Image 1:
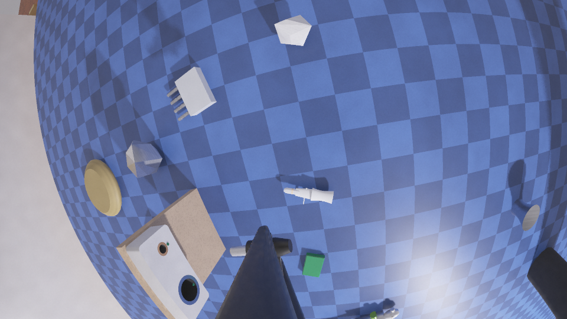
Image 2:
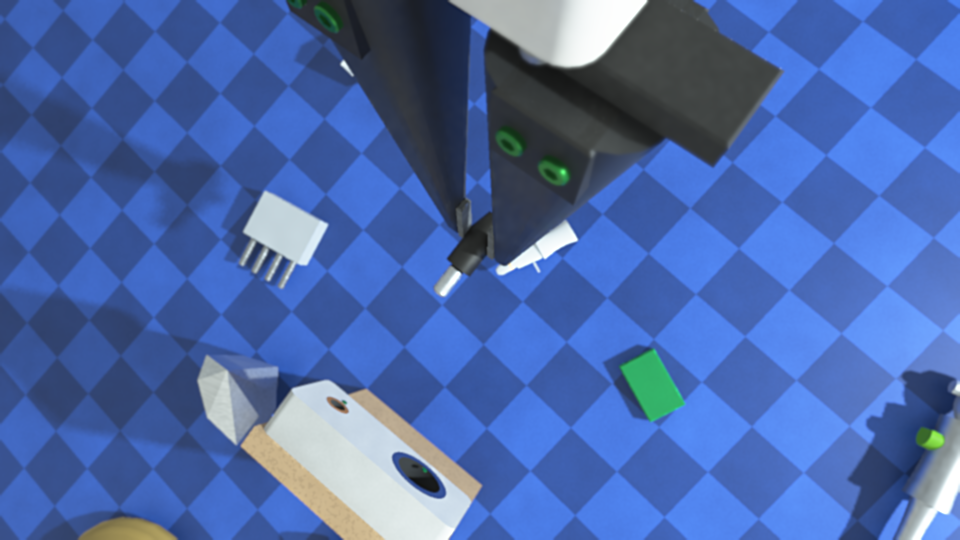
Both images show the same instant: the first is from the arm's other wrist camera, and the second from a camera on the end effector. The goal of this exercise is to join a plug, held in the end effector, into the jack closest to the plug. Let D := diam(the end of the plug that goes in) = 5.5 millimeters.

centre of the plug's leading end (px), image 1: [231, 251]
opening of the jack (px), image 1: [162, 249]
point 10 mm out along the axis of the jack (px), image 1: [173, 248]
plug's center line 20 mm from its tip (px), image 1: [266, 248]
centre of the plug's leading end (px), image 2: [438, 293]
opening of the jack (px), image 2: [337, 405]
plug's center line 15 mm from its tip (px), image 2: [465, 258]
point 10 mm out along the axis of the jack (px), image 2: [354, 381]
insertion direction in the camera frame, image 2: [-0.59, 0.80, 0.05]
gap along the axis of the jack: 51.1 mm
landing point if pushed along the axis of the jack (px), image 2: [349, 414]
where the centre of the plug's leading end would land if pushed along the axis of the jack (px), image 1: [166, 255]
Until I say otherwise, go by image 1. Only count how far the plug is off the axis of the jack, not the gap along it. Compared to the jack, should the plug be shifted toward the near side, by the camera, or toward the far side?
Toward the near side, 3.1 mm.
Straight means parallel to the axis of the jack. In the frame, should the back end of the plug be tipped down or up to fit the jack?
up
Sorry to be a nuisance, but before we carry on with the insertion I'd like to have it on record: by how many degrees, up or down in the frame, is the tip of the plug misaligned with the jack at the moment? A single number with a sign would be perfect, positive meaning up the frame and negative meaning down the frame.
+2°
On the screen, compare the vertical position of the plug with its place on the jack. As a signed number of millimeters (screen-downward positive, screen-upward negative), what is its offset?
+4.0 mm
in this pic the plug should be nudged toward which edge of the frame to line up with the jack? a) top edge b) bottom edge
a
